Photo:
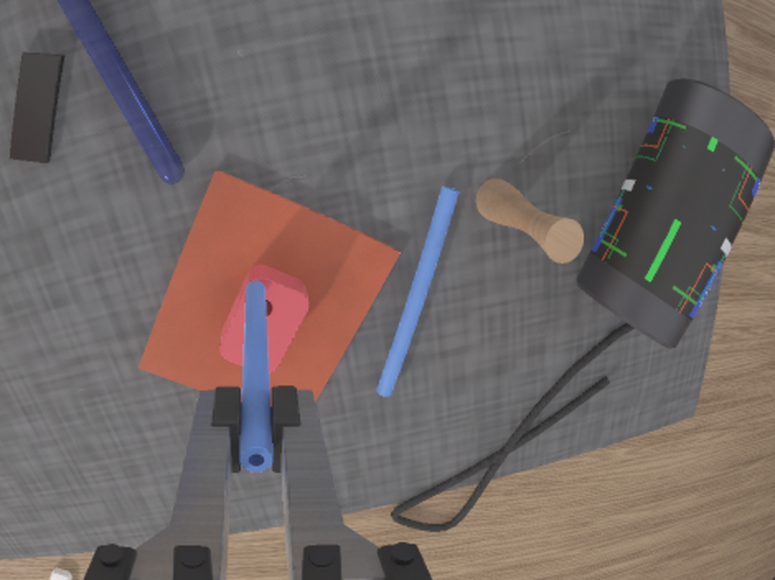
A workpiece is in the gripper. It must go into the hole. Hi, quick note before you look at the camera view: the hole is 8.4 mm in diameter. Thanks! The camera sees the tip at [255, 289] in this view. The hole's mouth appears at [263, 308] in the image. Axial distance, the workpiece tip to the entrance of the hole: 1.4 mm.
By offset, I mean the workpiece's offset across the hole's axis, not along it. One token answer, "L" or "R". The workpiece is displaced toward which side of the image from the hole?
L

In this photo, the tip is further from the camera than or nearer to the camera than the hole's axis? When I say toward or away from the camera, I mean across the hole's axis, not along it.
Nearer

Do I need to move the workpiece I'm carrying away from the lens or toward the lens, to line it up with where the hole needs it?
I need to move it away from the lens.
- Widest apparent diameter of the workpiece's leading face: 19 px
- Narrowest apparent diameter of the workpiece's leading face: 18 px
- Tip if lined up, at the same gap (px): [263, 309]
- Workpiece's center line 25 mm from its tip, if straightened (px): [255, 314]
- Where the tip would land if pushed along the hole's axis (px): [255, 288]
